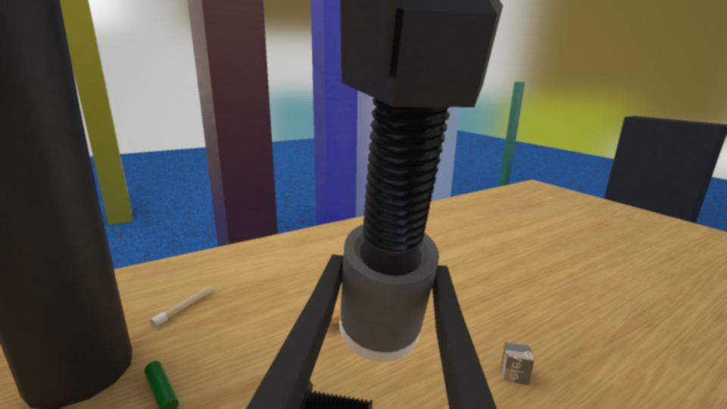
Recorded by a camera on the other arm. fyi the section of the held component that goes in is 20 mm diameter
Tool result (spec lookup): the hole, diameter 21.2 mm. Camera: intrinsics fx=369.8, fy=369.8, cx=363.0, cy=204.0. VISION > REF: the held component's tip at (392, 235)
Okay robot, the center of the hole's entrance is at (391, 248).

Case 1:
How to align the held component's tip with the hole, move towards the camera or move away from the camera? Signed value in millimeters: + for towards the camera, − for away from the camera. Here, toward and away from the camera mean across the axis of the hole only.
-2.8

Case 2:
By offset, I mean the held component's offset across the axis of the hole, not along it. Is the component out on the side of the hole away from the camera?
No

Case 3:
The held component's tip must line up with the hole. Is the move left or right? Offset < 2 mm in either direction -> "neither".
neither

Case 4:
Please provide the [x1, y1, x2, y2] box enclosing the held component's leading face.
[364, 218, 420, 255]

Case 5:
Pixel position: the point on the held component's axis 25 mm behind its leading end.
(402, 166)

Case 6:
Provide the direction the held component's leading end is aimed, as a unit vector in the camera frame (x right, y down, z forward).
[-0.07, 0.82, 0.57]

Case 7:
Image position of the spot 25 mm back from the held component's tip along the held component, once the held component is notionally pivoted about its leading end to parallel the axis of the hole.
(403, 166)

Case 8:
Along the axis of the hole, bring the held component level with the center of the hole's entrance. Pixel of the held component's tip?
(389, 254)
